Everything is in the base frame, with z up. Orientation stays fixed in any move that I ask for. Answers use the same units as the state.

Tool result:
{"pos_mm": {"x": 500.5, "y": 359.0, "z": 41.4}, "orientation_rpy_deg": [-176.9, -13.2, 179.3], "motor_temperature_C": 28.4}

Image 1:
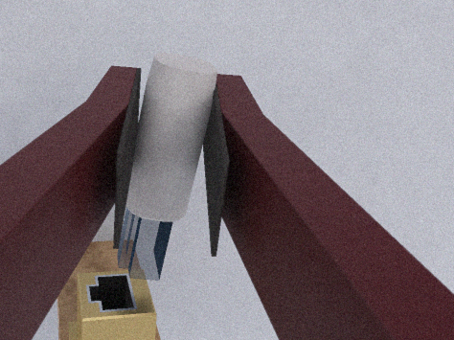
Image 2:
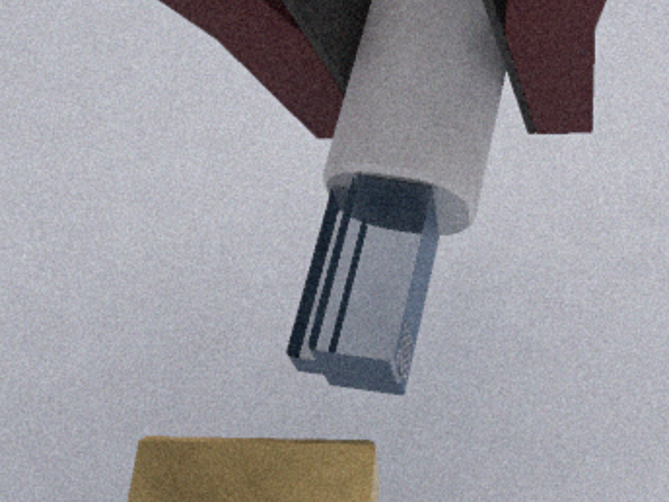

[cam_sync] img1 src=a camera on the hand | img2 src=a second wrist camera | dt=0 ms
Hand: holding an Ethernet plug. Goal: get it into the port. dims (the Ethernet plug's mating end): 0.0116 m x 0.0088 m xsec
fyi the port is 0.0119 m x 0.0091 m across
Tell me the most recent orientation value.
[-176.9, -13.2, 179.3]
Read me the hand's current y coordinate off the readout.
359.0 mm
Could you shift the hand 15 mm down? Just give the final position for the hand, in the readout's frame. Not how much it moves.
{"x": 500.5, "y": 359.0, "z": 26.4}
